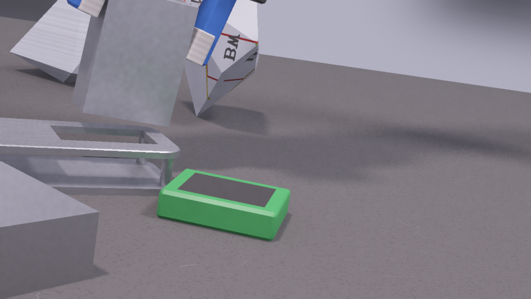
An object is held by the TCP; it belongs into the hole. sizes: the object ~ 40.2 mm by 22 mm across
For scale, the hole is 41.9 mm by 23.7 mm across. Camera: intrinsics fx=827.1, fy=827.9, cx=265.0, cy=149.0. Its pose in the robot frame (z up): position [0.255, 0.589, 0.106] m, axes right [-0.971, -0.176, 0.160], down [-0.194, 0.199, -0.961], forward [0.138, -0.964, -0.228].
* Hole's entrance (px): (103, 134)
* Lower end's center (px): (120, 113)
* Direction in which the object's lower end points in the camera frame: [-0.26, 0.94, 0.20]
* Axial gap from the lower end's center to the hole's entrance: 5.9 mm
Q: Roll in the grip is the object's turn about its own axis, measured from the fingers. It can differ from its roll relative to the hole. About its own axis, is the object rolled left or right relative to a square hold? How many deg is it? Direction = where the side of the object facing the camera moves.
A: 0 degrees
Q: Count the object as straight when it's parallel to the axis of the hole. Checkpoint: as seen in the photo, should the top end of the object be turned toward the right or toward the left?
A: left
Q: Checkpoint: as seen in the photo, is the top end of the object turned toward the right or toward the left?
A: right
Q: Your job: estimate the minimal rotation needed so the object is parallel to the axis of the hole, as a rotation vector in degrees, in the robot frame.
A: [-2, 6, 0]
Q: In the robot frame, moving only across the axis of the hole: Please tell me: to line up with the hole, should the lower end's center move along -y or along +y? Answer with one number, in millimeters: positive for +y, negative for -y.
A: 21.0
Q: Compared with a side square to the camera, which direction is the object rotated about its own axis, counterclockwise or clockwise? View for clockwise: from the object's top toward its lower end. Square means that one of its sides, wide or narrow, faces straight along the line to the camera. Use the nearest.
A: Counterclockwise
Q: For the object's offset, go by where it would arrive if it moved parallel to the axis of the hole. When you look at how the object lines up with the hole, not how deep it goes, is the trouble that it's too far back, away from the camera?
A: Yes
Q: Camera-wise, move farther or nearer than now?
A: Nearer
